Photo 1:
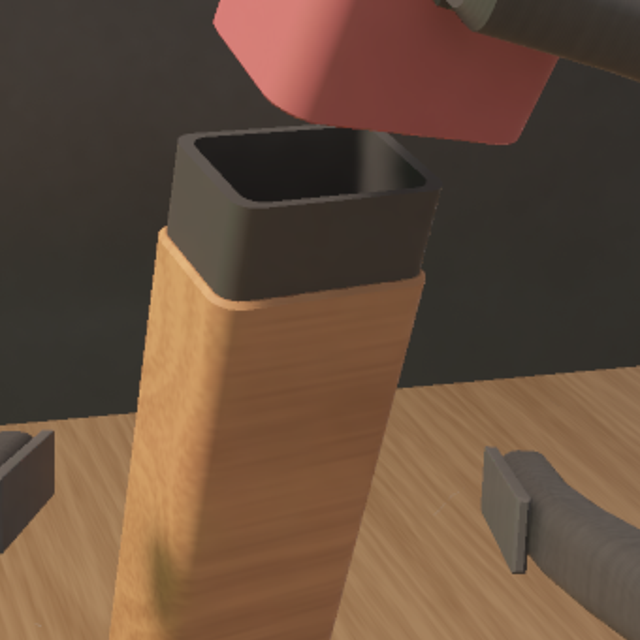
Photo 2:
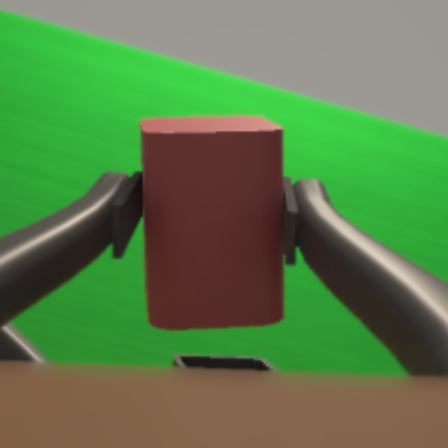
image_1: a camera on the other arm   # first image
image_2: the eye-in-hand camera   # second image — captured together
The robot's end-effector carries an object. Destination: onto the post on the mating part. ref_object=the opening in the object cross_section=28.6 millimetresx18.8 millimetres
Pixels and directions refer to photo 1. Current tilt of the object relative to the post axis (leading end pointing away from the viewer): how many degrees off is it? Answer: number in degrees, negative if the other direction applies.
0
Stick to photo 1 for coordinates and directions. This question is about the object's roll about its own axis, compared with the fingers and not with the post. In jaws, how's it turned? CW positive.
-7°
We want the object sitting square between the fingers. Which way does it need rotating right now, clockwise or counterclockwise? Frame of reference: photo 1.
It needs rotating clockwise, by 7°.
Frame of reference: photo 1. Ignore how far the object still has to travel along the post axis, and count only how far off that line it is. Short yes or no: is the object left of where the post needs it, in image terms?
No
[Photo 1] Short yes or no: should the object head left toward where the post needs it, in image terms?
Yes
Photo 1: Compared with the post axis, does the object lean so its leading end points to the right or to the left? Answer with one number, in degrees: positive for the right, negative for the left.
-10
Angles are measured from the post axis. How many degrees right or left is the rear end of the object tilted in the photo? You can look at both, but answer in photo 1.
10° right.
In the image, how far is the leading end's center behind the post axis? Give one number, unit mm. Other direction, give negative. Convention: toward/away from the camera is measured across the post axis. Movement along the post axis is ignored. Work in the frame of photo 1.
-2.5
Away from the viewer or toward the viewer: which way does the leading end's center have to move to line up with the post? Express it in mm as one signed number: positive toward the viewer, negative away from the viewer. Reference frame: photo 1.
-2.5
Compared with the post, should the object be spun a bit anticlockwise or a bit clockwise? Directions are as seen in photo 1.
anticlockwise
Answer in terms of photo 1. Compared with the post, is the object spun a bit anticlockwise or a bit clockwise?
clockwise
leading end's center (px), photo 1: [368, 80]
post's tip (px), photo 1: [311, 162]
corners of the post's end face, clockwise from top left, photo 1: [170, 134], [373, 120], [451, 189], [238, 210]
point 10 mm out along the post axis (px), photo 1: [327, 78]
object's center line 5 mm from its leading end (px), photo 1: [386, 38]
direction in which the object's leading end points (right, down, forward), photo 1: [-0.34, 0.73, 0.59]
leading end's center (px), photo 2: [210, 302]
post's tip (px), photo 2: [229, 369]
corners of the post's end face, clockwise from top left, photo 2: [171, 353], [263, 357], [296, 387], [189, 383]
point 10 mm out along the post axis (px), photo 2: [233, 311]
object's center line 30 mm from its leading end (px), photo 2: [207, 127]
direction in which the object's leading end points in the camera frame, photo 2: [0.01, 0.99, 0.14]
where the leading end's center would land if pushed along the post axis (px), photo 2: [205, 370]
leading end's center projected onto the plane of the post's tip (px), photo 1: [347, 179]
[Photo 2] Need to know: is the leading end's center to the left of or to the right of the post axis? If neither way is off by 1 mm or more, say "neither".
left
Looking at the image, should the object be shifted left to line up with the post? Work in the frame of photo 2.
No
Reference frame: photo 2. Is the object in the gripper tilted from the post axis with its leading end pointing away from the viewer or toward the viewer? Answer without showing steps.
away
